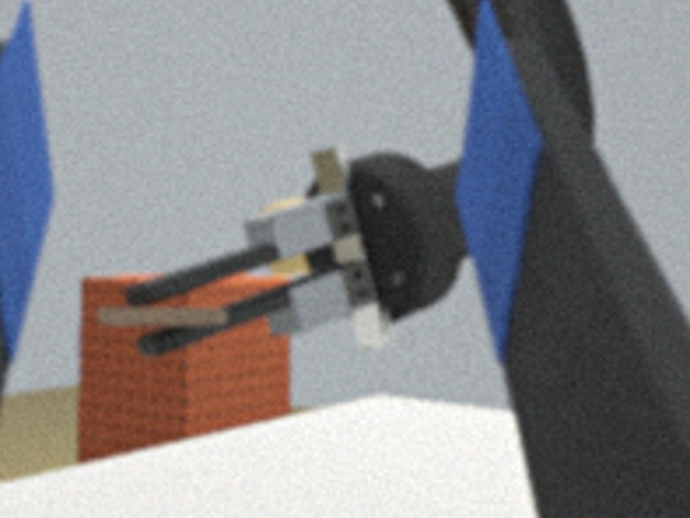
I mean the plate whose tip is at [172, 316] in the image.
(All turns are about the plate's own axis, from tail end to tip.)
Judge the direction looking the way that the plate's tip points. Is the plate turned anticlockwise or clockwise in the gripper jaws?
Anticlockwise
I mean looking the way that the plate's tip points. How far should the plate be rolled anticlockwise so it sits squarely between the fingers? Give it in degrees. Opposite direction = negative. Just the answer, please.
-16
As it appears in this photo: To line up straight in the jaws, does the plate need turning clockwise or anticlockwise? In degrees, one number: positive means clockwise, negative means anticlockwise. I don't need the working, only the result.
-16
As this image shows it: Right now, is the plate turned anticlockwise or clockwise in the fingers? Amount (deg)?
Clockwise, 16°
